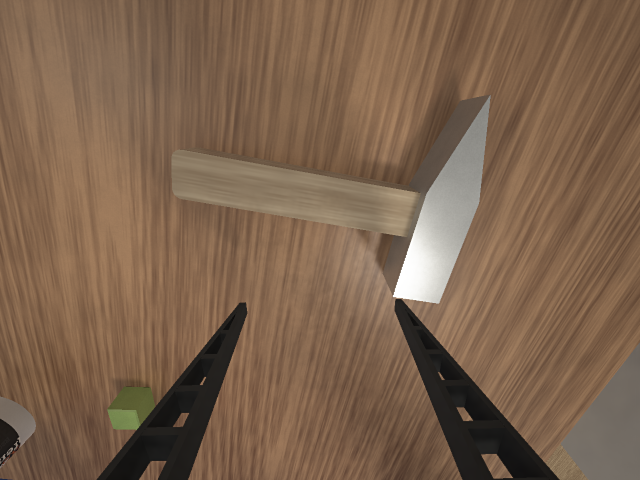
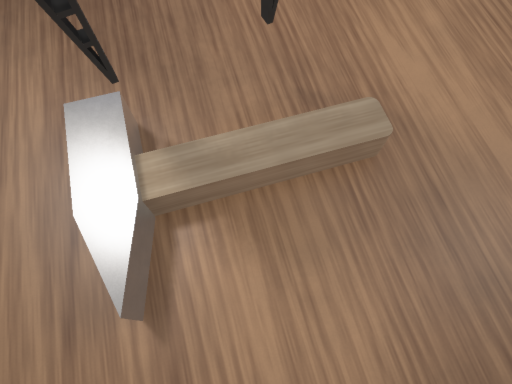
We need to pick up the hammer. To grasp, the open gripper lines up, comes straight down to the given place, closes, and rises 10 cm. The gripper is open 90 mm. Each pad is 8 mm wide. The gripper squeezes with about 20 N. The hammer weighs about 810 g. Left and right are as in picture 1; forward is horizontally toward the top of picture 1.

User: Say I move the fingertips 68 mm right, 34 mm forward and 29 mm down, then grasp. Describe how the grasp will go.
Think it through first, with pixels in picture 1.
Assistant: Open fingertips: (354, 238) and (490, 235)
Their height above the table: 16 mm
Way in: clear.
The fingers overlap it by 15 mm from their tips.
Width at the pads: 37 mm
Once gripped, the pads press on it about 10° from head-on.
Weight: about 810 g
Center of mass: (421, 220), 11 mm horizontally from the middle of where it's gripped
The pads can hold that.
Answer: It's held firmly, and lifts cleanly.

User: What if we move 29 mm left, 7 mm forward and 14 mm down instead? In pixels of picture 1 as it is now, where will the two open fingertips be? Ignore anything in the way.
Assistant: (205, 286) and (345, 283)

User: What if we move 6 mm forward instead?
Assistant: (245, 299) and (395, 296)

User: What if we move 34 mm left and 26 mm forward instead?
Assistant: (182, 269) and (340, 266)

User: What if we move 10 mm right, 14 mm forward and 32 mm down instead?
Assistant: (270, 263) and (399, 261)

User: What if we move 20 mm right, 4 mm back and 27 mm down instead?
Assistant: (284, 290) and (412, 287)

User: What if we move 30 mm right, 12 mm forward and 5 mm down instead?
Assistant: (295, 286) and (443, 283)

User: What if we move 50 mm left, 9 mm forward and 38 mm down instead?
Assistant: (188, 265) and (313, 263)
